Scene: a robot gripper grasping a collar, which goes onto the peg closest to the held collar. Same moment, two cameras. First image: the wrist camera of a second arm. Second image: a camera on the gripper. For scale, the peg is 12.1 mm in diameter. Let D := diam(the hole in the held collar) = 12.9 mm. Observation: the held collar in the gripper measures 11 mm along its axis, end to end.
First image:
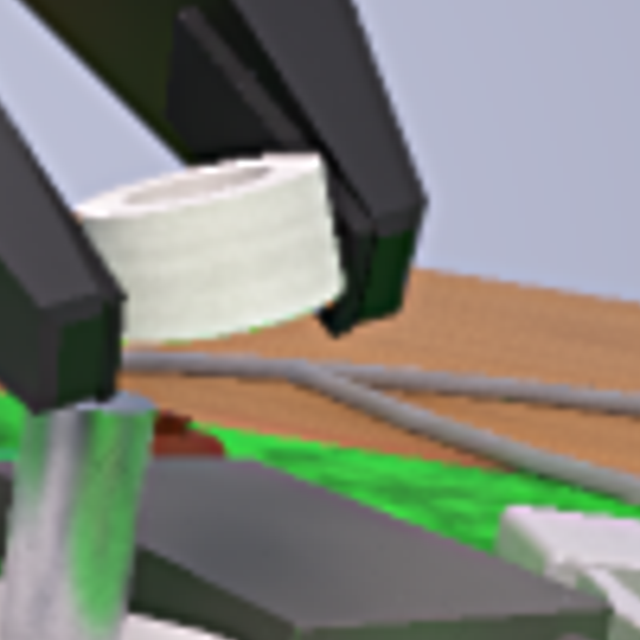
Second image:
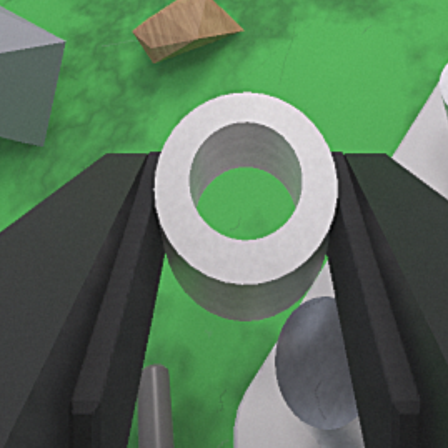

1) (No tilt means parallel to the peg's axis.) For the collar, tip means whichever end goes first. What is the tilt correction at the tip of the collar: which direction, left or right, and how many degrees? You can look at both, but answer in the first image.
Left, 18.2°
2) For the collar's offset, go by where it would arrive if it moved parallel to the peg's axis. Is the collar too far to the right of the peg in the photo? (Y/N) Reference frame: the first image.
Y
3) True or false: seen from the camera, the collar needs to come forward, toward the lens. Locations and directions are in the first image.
False
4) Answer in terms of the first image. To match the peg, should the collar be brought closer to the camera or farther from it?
Farther
